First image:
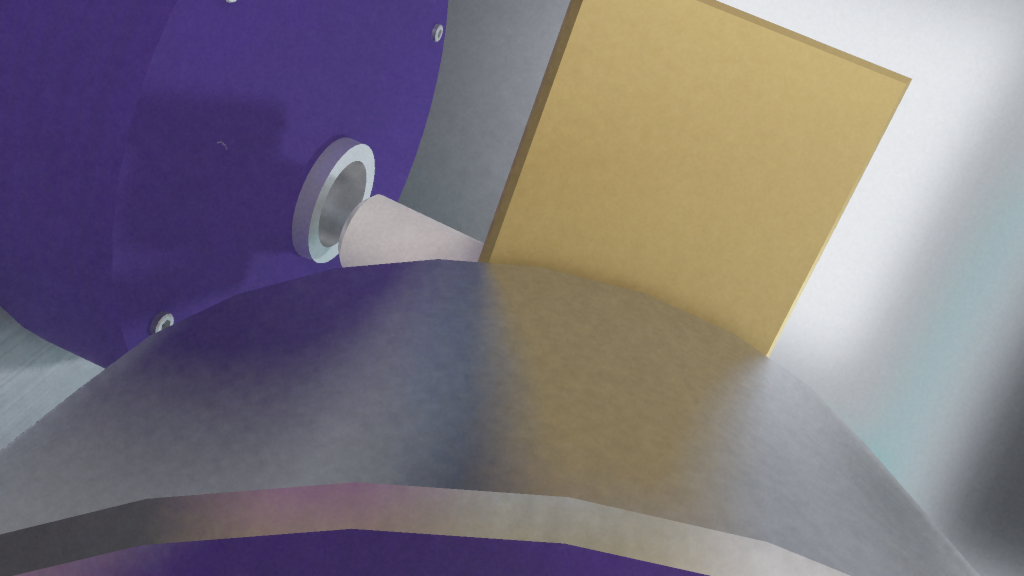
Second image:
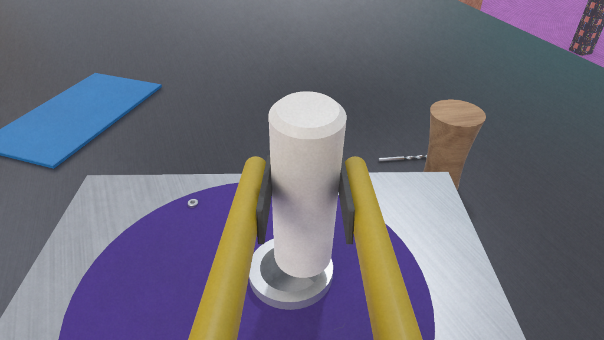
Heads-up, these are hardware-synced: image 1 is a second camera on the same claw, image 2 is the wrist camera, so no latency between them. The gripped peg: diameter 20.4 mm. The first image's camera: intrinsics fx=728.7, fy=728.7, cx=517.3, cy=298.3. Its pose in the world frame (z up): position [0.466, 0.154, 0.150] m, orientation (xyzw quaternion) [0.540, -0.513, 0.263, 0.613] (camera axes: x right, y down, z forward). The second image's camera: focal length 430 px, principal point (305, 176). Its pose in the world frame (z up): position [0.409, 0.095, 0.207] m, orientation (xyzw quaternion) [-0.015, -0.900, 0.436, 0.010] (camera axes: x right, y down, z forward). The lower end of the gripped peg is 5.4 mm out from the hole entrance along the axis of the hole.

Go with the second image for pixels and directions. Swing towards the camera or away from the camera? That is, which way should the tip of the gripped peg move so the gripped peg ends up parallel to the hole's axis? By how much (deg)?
5° towards
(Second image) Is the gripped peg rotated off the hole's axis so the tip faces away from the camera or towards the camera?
away
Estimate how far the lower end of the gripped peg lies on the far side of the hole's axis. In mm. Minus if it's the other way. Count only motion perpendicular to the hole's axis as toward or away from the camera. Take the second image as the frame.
-0.2
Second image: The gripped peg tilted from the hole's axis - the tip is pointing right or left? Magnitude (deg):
1° left
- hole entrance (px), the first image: (343, 204)
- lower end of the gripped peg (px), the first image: (357, 229)
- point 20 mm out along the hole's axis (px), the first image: (417, 235)
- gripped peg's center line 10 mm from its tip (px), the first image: (392, 246)
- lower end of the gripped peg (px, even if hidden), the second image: (302, 256)
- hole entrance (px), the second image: (290, 266)
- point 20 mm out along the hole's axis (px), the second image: (289, 227)
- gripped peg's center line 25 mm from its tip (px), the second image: (304, 209)
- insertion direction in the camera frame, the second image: [-0.01, 0.78, 0.62]
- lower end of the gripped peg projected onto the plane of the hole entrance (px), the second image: (302, 266)
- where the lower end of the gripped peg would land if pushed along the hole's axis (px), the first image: (338, 221)
